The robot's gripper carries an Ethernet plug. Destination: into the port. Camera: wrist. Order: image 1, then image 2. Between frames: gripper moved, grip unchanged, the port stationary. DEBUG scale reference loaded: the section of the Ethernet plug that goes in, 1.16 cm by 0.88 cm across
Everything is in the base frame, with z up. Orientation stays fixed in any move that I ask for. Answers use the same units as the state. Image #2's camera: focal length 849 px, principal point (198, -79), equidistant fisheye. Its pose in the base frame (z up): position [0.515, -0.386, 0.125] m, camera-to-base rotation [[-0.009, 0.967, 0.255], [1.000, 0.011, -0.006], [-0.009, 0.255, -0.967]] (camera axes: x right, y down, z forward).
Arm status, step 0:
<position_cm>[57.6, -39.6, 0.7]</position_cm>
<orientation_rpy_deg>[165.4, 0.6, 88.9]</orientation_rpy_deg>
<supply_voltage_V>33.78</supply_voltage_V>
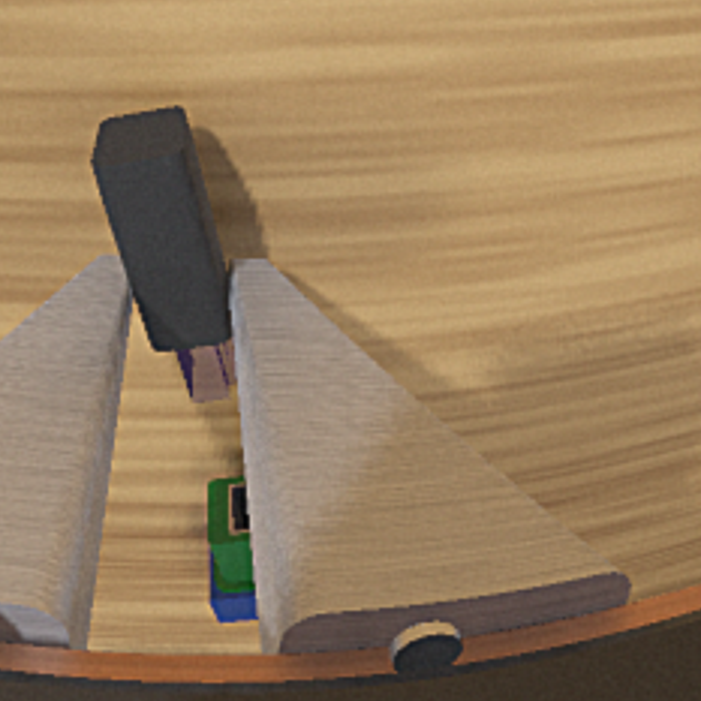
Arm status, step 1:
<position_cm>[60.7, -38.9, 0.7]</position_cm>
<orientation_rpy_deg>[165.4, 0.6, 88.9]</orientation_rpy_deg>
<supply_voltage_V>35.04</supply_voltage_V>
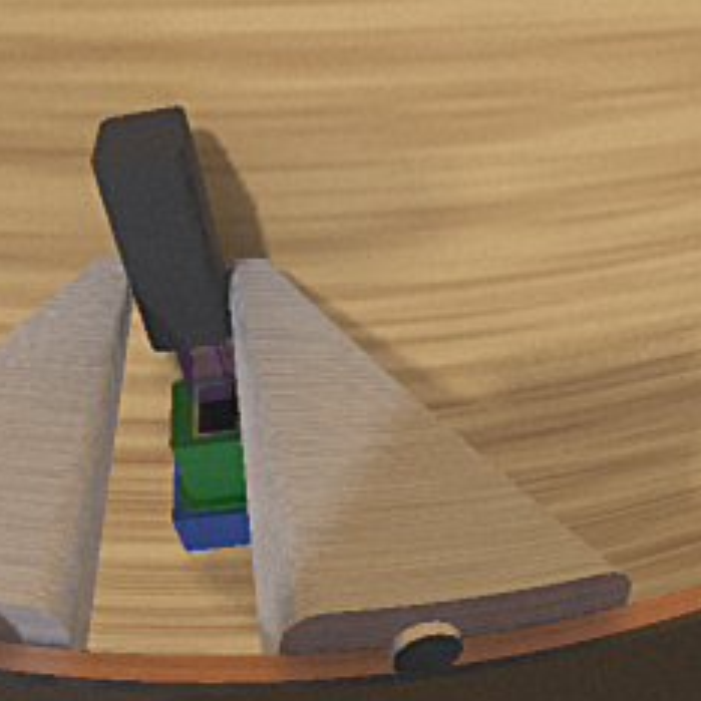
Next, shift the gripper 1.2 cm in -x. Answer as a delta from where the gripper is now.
[-1.2, 0.0, 0.0]
